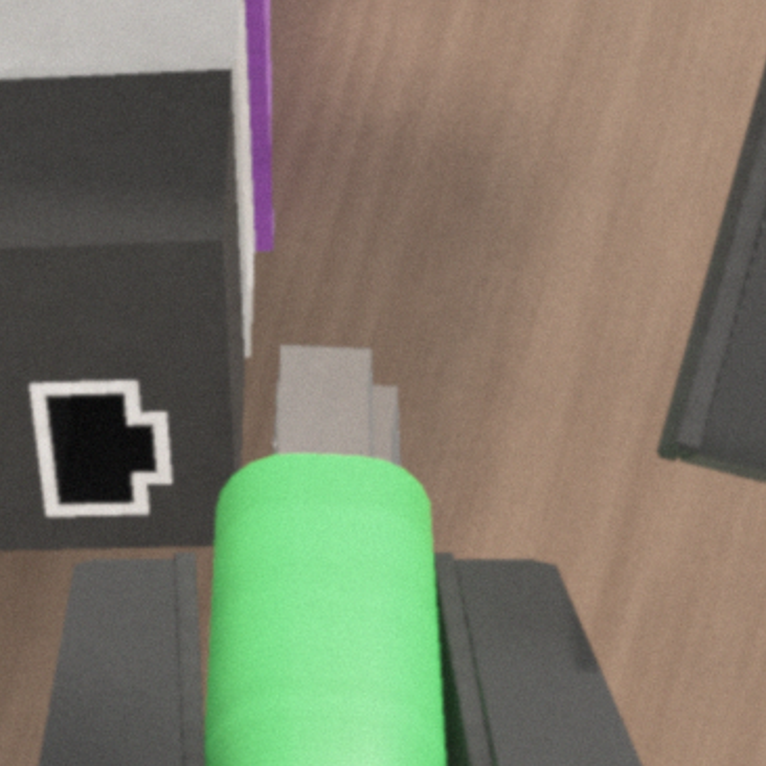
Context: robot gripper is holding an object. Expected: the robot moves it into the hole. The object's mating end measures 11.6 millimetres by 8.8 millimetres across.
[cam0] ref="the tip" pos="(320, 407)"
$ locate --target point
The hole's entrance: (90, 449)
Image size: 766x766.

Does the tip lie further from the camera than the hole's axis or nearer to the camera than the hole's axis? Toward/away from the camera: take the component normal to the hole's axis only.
Nearer

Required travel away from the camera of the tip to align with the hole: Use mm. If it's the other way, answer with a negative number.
16.7

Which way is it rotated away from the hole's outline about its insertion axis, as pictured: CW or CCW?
CW

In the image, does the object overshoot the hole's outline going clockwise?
Yes.

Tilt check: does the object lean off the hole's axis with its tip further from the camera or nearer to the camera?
Nearer

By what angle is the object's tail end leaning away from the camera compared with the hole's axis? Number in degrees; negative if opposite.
3
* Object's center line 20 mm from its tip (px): (320, 588)
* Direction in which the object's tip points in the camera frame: [0.07, -0.69, 0.72]
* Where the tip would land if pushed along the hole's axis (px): (318, 295)
